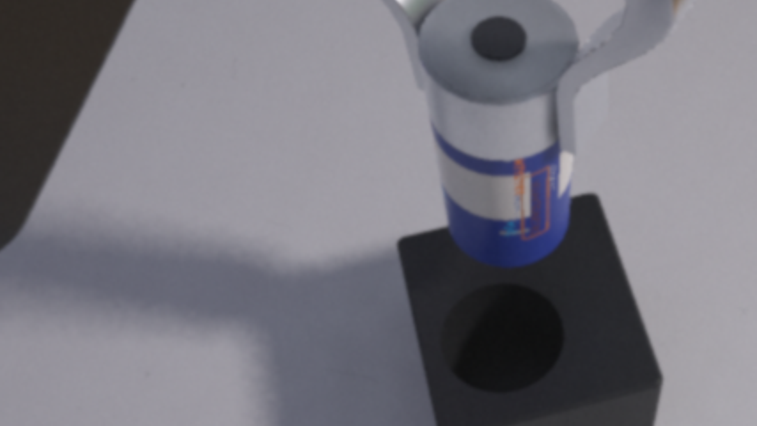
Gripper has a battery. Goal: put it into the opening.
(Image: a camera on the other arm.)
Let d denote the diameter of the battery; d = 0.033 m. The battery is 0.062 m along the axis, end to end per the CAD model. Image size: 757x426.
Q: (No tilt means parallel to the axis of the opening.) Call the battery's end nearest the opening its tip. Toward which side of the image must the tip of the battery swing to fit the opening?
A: Right
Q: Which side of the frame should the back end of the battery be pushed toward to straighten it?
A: Left
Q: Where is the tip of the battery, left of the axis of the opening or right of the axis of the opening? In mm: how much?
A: right, 7.2 mm
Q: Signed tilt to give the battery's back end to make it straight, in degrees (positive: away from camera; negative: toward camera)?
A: +2°
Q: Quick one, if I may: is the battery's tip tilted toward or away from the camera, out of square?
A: Away
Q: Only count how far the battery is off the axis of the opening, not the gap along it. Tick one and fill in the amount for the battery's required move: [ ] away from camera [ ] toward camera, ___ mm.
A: Toward camera, 23.4 mm
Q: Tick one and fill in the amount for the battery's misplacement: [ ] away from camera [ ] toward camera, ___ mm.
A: Away from camera, 23.4 mm
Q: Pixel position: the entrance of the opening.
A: [502, 336]
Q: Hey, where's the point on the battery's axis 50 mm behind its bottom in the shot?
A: [500, 80]
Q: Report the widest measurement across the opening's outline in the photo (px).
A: 124 px
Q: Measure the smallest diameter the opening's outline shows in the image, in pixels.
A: 109 px
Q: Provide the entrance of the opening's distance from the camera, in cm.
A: 23.7 cm
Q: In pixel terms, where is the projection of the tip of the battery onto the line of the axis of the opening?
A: [493, 292]
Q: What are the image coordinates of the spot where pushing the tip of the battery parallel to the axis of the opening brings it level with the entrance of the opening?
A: [515, 264]
